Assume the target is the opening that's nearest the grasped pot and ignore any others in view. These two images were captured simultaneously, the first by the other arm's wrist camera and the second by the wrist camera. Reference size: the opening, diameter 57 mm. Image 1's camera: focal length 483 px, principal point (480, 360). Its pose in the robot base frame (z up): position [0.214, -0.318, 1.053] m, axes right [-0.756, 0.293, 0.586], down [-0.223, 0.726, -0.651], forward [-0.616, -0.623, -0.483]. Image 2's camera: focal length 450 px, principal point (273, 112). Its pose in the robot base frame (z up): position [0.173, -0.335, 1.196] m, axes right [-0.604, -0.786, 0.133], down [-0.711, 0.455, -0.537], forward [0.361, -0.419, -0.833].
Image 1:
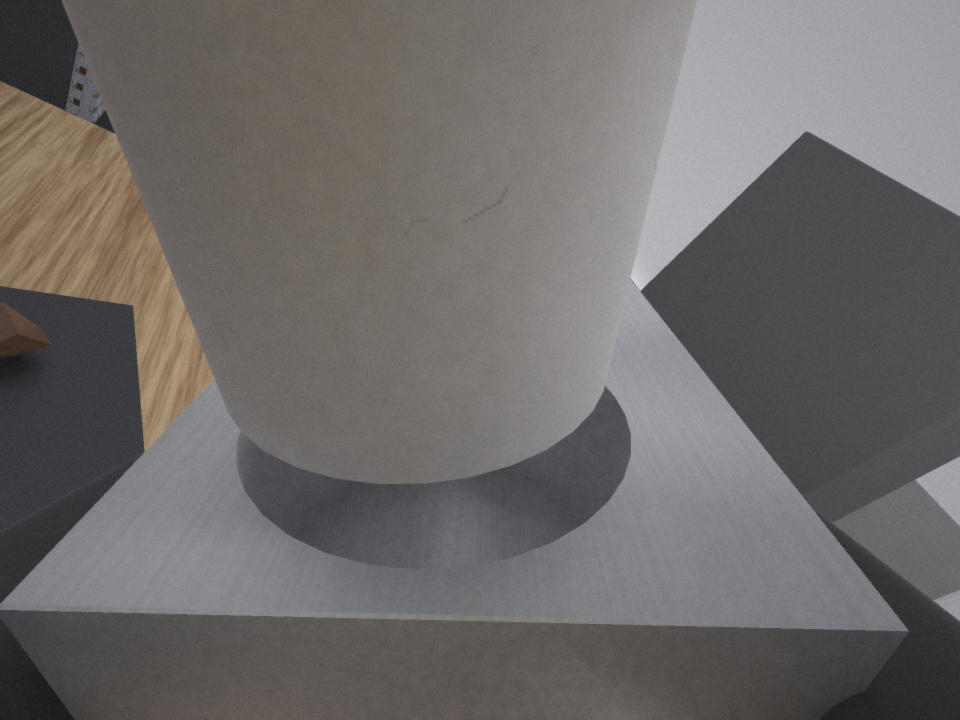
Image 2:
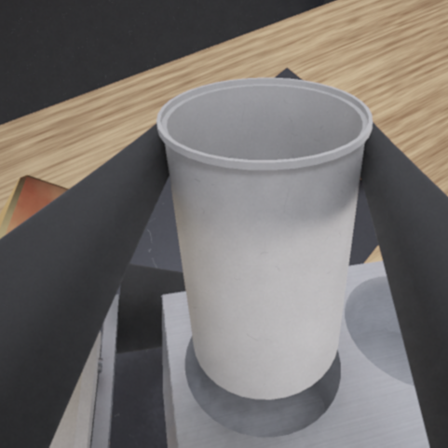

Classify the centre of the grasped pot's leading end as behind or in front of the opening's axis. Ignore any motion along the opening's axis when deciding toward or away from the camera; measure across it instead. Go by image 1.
behind
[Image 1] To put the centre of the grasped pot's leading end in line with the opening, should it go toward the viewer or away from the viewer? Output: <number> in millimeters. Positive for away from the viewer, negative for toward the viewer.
-1
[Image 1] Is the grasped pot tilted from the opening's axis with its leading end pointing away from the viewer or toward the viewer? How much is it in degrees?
away, 4 deg
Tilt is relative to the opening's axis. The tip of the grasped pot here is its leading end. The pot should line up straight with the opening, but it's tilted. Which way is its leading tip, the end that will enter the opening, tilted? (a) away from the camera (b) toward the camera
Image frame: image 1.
a
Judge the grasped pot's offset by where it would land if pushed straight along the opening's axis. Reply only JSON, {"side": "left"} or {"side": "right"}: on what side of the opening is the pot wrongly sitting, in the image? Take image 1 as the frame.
{"side": "left"}
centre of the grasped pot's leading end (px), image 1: (421, 345)
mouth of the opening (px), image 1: (439, 409)
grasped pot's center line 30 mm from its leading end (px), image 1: (407, 114)
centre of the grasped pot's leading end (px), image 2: (266, 329)
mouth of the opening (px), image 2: (263, 356)
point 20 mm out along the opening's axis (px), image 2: (267, 315)
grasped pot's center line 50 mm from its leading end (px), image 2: (265, 214)
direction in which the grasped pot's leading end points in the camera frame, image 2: [0.00, 0.92, 0.39]
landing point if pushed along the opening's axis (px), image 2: (264, 350)
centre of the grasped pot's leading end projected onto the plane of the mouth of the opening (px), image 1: (424, 406)
